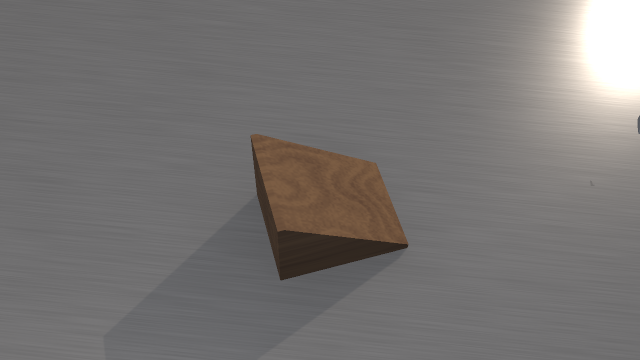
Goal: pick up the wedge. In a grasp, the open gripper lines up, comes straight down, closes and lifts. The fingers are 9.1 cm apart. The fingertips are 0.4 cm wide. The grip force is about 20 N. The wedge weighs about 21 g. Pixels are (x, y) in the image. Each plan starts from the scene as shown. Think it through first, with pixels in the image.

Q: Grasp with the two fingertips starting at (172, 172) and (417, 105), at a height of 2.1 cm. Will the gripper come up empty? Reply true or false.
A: Way in: clear.
Between the pads: nothing. They close 0.3 cm to the side of it.
Answer: true

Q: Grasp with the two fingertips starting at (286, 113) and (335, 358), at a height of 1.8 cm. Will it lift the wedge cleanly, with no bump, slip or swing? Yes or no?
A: Way in: clear.
The fingers overlap it by 1.4 cm from their tips.
Width at the pads: 3.5 cm
Once gripped, the pads press on it about 5° from head-on.
Weight: about 21 g
Center of mass: (313, 207), 0.3 cm horizontally from the middle of where it's gripped
The pads can hold that.
Answer: Yes
